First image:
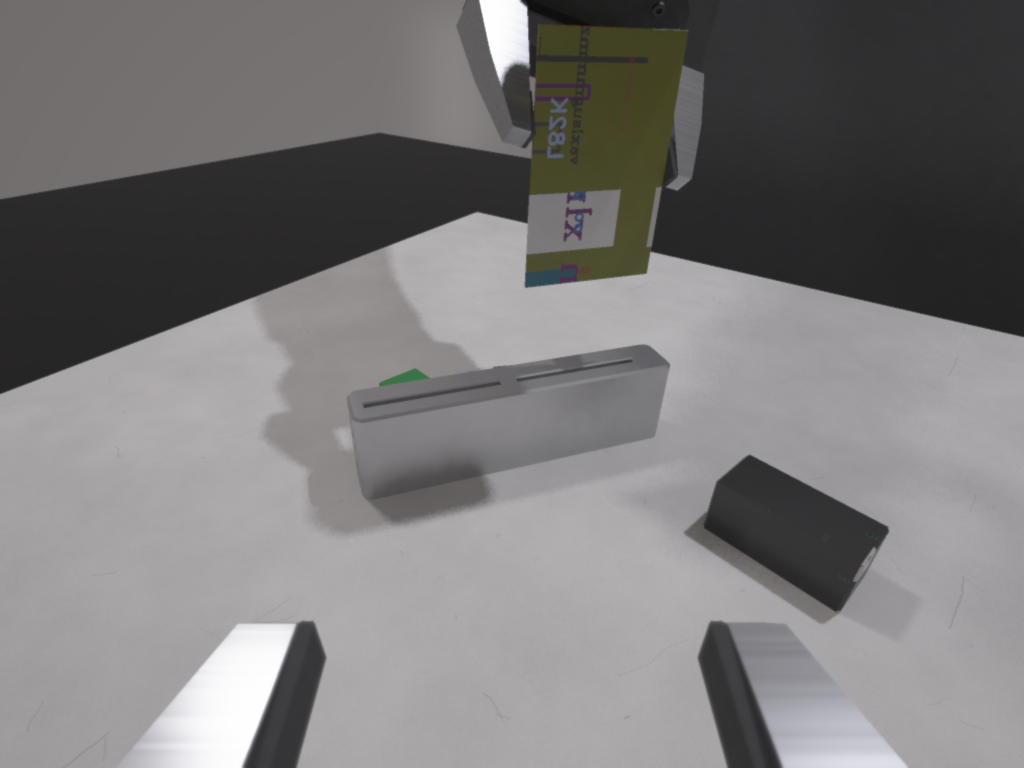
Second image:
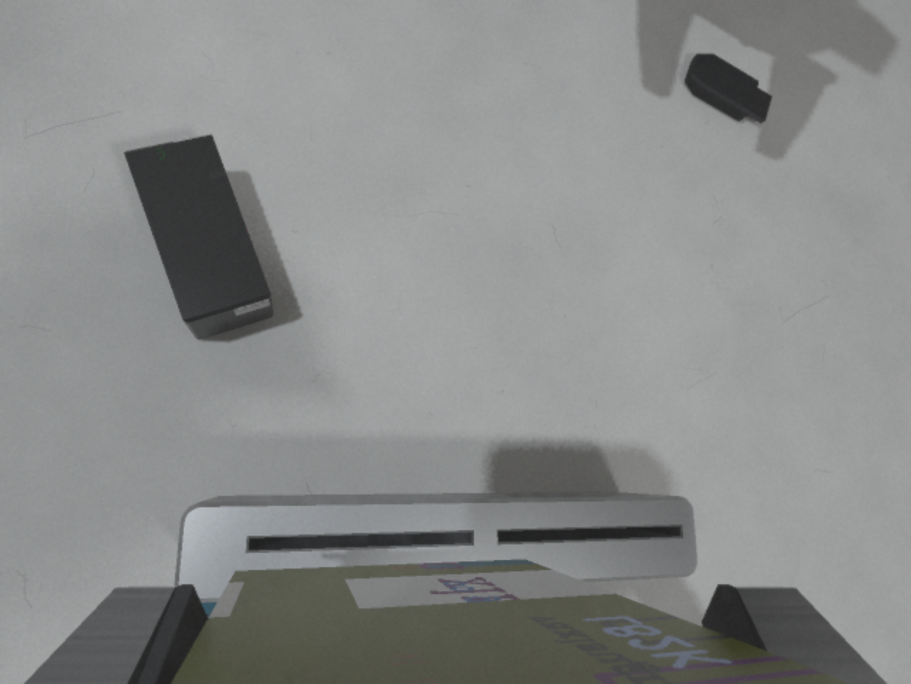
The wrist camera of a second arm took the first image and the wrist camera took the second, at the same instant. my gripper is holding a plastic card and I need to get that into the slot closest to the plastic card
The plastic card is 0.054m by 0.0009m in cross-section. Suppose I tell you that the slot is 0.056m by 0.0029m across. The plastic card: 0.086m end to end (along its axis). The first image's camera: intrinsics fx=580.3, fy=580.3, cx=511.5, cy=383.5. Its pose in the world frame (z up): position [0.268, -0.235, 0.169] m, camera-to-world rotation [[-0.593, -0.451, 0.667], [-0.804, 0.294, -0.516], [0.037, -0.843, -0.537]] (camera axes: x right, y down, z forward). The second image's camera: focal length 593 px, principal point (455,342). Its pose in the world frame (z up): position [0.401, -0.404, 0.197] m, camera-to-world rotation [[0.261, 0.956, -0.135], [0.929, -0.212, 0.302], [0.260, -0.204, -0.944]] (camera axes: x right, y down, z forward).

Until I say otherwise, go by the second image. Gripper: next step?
It's lined up and straight, so guide it straight in.
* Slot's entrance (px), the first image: (576,369)
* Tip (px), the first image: (587,280)
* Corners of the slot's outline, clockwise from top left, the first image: (515,377), (631,358), (634,361), (518,381)
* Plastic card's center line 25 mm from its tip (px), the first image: (594,217)
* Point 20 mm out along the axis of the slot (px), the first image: (581,328)
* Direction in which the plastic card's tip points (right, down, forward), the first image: [-0.04, 0.84, 0.54]
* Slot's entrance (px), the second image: (365,541)
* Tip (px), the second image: (388,567)
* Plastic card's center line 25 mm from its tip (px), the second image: (415,593)
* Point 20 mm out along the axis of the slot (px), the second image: (376,551)
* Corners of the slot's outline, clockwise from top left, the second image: (248,538), (472,532), (472,543), (247,551)
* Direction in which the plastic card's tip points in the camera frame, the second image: [-0.26, 0.20, 0.94]
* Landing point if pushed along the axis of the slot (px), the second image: (363,541)
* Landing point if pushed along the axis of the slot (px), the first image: (577,368)

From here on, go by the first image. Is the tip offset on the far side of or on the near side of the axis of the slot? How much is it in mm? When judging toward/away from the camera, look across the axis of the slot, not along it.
Far side, 0.4 mm
